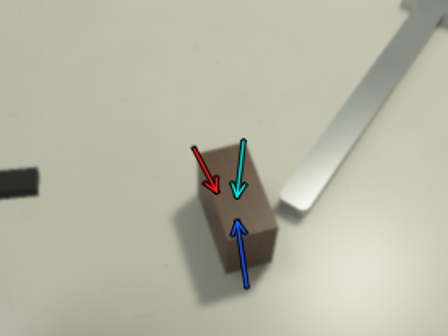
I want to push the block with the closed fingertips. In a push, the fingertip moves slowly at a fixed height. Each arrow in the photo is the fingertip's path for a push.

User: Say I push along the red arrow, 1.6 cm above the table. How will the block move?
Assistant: It slides along with almost no turn.
